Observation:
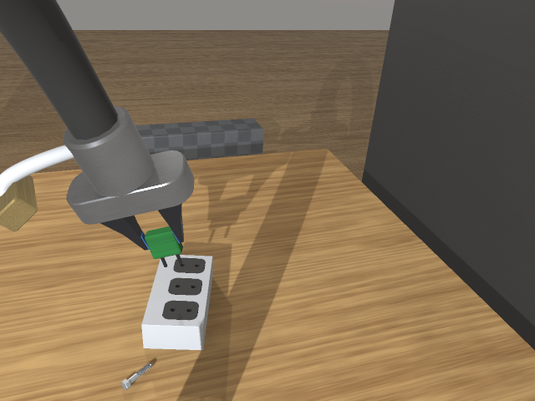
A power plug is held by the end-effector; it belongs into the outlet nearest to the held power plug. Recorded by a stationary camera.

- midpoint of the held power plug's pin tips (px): (173, 265)
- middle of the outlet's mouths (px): (185, 286)
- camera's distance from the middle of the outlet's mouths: 63.4 cm
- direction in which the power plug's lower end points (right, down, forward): [0.23, 0.85, 0.47]
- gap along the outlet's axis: 32.3 mm
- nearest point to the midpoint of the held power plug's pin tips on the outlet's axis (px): (185, 265)
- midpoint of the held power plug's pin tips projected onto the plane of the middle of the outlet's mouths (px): (174, 285)
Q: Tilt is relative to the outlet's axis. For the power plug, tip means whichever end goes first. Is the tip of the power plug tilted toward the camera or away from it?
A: toward
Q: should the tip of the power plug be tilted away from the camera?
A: yes
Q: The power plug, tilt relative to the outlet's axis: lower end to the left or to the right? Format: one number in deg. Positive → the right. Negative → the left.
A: 17
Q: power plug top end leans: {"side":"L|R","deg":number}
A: {"side":"L","deg":17}
